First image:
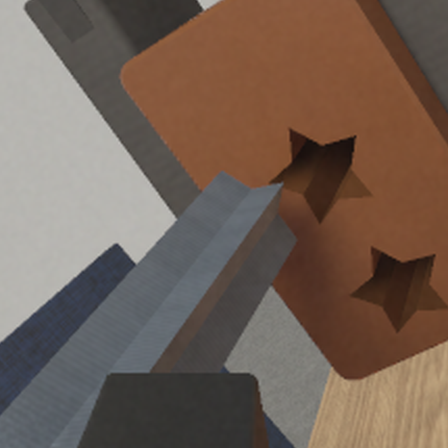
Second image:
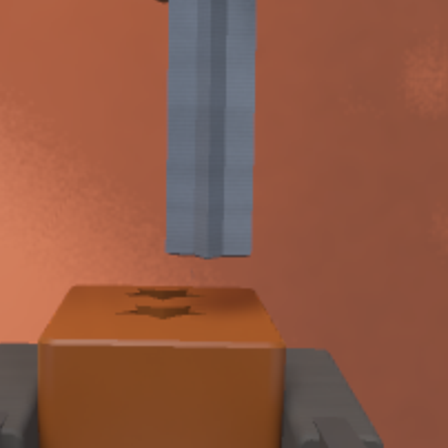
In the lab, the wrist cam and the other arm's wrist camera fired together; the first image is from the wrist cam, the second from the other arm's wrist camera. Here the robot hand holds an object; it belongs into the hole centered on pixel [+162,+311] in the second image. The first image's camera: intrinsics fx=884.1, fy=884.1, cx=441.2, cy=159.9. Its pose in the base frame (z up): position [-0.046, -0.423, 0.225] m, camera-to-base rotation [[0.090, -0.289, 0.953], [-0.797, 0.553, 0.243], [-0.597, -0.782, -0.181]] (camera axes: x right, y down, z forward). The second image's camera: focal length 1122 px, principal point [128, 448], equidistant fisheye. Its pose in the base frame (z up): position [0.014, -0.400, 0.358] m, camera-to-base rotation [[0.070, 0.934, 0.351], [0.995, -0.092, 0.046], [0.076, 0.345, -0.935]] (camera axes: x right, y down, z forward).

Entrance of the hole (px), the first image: [321, 174]
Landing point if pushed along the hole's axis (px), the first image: [271, 183]
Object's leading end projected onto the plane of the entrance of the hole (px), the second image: [207, 314]
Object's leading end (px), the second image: [208, 254]
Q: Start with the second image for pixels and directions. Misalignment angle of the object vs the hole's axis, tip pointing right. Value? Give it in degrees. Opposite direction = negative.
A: 0.1
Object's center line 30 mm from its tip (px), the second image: [212, 25]
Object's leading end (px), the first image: [250, 213]
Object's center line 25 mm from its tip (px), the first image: [153, 345]
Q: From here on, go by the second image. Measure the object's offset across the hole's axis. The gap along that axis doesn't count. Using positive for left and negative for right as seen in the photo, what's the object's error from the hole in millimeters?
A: -6 mm
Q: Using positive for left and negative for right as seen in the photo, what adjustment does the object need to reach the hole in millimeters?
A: +6 mm
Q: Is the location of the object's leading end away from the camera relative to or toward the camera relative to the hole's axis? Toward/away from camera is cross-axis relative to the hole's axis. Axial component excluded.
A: Toward
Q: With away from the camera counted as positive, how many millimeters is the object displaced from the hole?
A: -2 mm
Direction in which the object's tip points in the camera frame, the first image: [0.12, -0.38, 0.92]
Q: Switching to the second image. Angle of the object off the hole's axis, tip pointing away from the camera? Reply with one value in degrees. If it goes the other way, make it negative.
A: 1.1
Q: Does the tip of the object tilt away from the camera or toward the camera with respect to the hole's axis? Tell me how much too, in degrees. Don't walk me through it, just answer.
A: Away, 1.1 degrees
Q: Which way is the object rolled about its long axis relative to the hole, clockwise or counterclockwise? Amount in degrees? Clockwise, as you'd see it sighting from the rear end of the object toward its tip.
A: Clockwise, 4.4 degrees
